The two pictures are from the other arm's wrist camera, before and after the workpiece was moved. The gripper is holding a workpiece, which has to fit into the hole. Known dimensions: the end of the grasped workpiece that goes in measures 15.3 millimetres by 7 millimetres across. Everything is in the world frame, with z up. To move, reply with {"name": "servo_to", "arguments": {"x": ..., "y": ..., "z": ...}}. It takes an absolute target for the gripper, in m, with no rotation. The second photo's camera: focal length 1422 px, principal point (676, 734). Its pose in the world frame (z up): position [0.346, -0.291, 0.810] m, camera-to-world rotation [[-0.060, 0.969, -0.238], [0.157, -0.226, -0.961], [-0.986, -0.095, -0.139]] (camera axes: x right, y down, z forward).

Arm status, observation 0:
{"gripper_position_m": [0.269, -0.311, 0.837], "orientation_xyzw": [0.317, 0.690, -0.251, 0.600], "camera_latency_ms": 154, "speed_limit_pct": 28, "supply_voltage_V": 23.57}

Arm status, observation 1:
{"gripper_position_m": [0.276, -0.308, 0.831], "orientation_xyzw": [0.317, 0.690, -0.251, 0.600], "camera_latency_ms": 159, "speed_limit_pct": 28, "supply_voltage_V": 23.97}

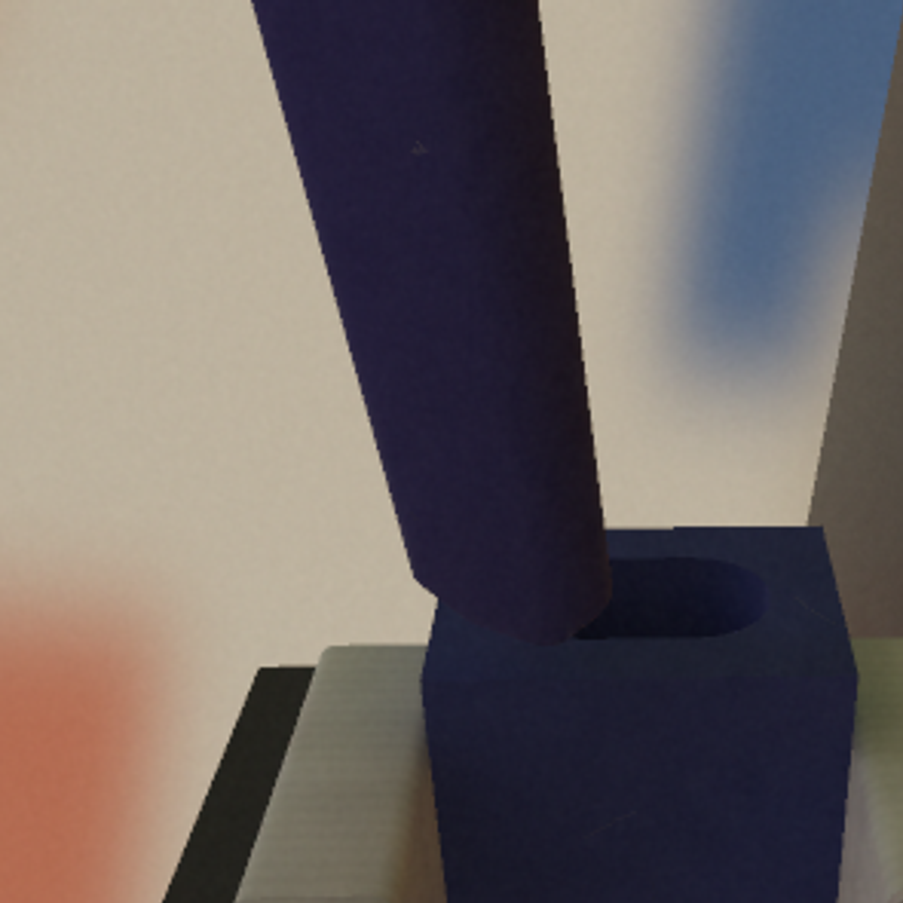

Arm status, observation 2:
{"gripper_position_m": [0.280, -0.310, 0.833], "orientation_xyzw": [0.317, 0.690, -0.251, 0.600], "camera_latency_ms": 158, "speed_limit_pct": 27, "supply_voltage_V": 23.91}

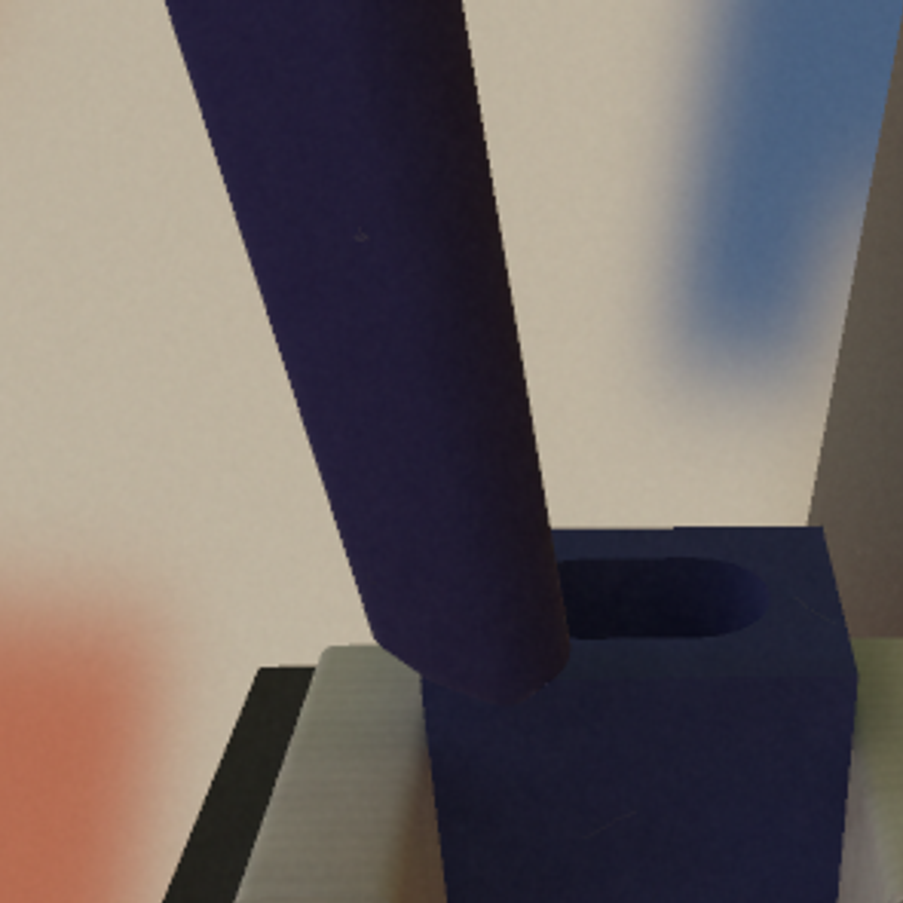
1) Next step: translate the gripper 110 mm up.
{"name": "servo_to", "arguments": {"x": 0.280, "y": -0.310, "z": 0.943}}
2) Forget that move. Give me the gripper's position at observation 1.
[0.276, -0.308, 0.831]
